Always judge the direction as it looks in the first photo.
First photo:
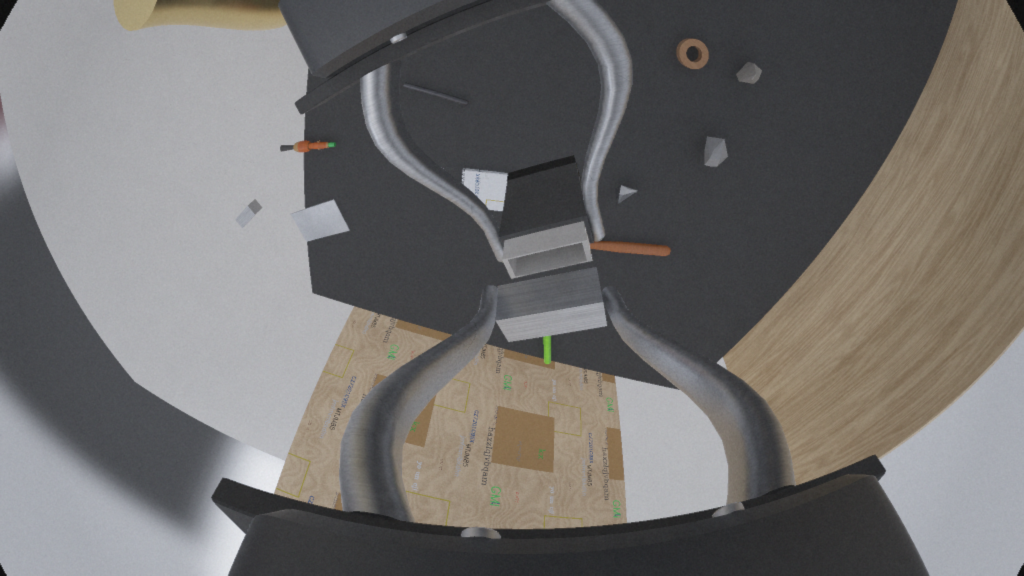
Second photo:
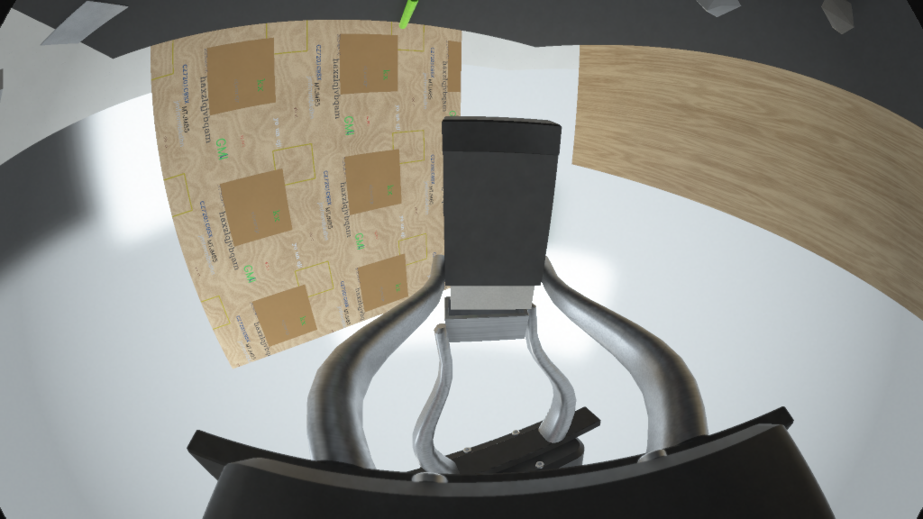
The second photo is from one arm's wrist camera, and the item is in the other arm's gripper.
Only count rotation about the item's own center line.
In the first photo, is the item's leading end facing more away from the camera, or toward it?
away
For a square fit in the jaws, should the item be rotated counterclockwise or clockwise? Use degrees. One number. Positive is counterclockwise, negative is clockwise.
-17
